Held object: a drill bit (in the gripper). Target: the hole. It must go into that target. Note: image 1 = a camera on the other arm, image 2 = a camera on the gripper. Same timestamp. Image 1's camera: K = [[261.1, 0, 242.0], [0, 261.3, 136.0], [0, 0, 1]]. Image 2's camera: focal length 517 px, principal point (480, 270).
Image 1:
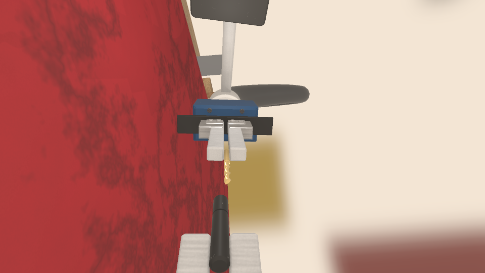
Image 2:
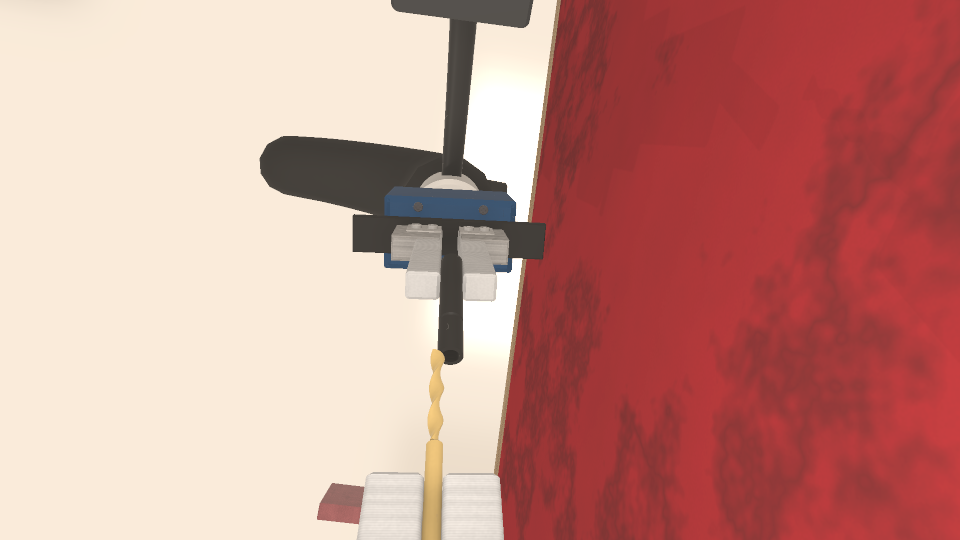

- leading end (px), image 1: (227, 181)
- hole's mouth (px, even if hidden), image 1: (220, 201)
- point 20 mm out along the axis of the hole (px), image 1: (221, 184)
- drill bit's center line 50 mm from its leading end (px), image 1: (226, 152)
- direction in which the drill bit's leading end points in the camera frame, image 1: [0.07, 0.27, -0.96]
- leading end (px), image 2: (437, 352)
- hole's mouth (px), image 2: (450, 356)
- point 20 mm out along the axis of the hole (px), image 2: (449, 410)
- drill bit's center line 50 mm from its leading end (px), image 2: (431, 532)
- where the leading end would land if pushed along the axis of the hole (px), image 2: (438, 335)
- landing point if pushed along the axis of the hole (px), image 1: (227, 187)

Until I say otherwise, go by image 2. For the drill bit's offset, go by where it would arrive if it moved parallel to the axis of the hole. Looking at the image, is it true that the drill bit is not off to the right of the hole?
Yes

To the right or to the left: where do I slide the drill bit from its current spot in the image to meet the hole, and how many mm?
To the right, 3.7 mm

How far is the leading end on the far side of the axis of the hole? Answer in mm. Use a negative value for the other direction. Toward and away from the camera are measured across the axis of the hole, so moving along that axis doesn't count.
-8.6
